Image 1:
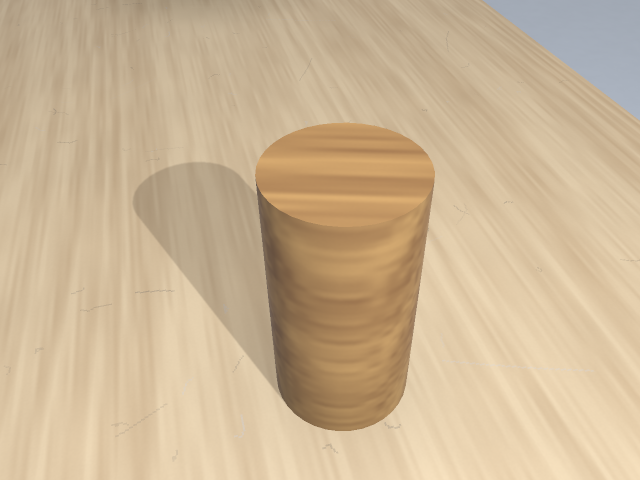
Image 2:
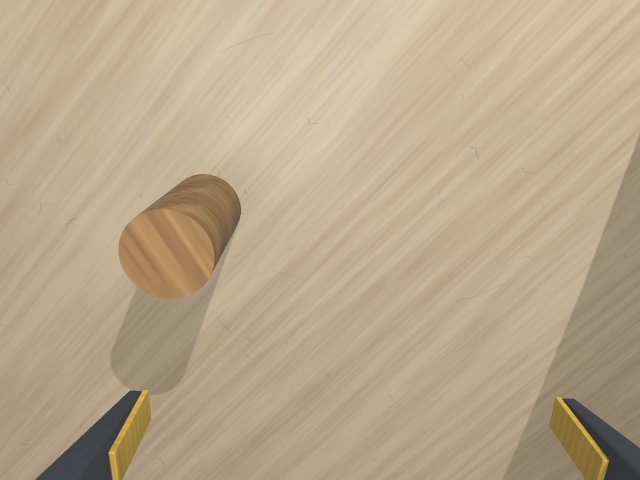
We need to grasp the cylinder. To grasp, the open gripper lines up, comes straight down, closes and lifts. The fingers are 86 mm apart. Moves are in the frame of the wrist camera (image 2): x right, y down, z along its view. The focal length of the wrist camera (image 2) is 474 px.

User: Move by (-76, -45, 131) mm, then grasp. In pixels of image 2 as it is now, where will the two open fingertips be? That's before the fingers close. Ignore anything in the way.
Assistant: (91, 219) and (267, 224)

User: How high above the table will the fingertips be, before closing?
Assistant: 56 mm

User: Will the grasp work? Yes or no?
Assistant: Yes
